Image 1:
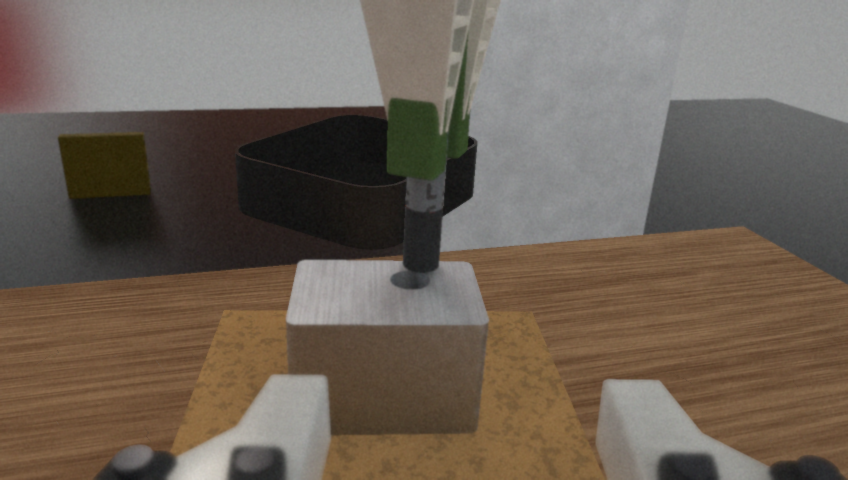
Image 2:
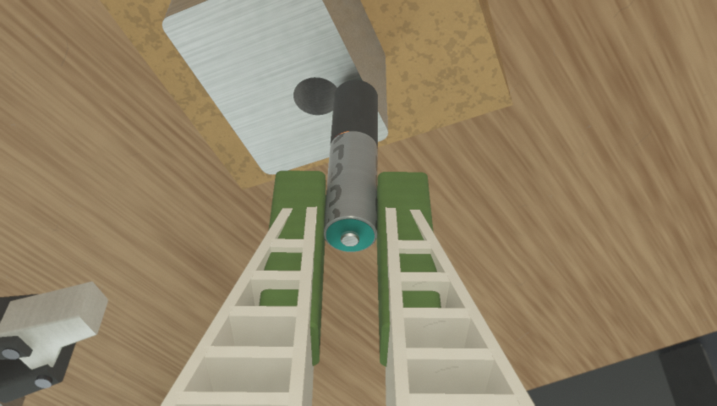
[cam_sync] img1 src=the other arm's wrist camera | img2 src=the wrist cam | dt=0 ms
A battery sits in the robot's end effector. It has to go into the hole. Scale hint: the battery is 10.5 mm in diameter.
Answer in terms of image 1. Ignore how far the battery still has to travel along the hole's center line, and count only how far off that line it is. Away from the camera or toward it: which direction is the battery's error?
Away from the camera.
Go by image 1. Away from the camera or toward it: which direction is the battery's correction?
Toward the camera.
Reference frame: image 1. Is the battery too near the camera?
No
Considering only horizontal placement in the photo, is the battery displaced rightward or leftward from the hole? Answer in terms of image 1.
It's displaced rightward.
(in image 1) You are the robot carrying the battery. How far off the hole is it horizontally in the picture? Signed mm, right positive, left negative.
+2.7 mm
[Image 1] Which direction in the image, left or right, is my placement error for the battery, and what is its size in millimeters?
Right, 2.7 mm
